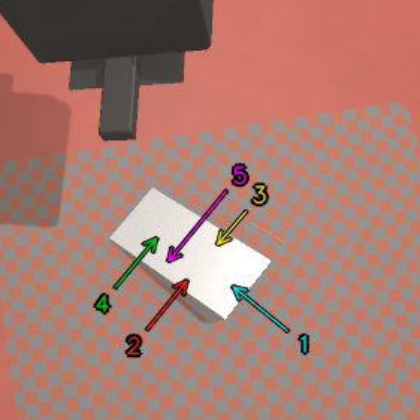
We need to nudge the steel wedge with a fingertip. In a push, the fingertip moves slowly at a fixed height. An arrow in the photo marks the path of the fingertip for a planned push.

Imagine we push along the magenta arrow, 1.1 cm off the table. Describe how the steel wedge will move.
It slides, and turns counterclockwise by about 55° (seen from above).
